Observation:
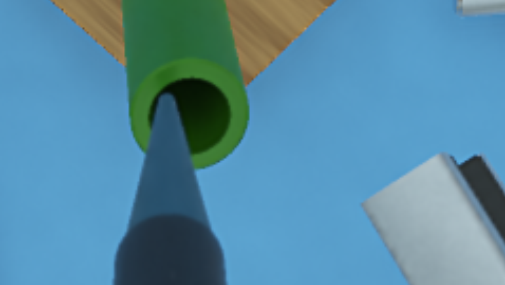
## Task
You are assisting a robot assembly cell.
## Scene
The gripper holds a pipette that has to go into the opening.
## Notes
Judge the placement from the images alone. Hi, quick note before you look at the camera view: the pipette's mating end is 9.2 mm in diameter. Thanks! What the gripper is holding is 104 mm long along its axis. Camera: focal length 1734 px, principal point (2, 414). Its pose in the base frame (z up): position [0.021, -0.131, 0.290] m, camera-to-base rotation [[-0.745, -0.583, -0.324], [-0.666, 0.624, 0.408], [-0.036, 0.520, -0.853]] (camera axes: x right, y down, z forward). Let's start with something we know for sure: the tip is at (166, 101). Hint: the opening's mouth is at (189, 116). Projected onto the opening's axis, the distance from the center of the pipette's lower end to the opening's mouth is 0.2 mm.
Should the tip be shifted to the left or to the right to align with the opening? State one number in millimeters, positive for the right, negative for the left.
2.4

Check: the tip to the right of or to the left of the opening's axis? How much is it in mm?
left, 2.4 mm

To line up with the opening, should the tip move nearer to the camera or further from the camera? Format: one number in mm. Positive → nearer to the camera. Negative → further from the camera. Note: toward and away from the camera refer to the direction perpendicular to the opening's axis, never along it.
-2.5

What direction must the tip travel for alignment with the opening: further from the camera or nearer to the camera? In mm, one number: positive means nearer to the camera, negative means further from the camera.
-2.5

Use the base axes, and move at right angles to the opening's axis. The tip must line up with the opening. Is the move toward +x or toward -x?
-x
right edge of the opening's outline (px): (230, 110)
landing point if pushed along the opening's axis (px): (166, 100)
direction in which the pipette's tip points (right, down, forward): [0.08, -0.47, 0.88]

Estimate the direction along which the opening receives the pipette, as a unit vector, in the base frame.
[0.00, 0.00, -1.00]

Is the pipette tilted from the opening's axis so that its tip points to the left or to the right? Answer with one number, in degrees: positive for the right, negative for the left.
2

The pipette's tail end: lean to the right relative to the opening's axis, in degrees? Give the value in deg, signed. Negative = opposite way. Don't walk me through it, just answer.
-2
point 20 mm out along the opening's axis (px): (199, 184)

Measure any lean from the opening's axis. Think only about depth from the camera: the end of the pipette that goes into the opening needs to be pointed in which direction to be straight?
Toward the camera

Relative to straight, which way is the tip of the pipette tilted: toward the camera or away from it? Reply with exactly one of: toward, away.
away
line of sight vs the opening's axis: 22°
